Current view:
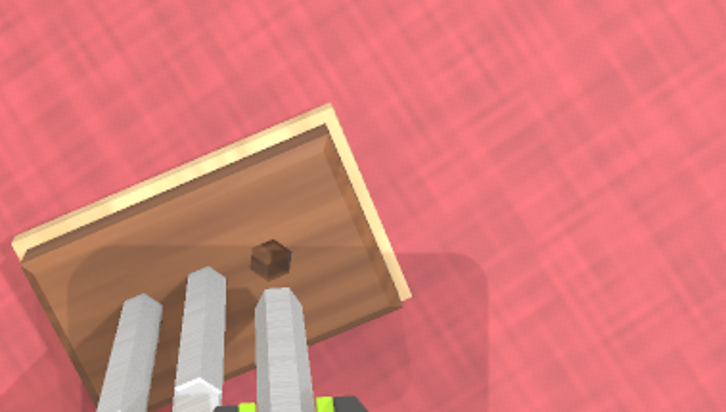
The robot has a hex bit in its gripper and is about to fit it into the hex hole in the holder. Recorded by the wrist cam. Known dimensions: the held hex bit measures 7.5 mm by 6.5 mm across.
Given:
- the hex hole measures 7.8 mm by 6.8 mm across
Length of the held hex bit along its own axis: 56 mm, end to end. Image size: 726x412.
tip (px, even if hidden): [278, 306]
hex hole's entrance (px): [270, 260]
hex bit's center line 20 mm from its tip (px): [282, 355]
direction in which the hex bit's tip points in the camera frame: [-0.08, -0.32, 0.94]
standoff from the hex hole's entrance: 17.0 mm
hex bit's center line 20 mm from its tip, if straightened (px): [282, 355]
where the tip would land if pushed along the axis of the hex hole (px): [275, 271]
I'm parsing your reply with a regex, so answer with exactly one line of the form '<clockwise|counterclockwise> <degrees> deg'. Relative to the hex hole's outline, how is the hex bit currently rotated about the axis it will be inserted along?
clockwise 19 deg
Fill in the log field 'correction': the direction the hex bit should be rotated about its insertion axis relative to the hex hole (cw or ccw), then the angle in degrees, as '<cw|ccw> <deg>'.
ccw 19
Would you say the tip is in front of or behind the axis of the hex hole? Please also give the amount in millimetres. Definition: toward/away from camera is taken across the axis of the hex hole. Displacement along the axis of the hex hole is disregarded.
behind, 2.1 mm
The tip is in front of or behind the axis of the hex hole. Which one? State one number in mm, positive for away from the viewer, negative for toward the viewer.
2.1
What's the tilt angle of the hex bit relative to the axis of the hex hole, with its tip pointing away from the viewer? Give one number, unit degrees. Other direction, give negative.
0
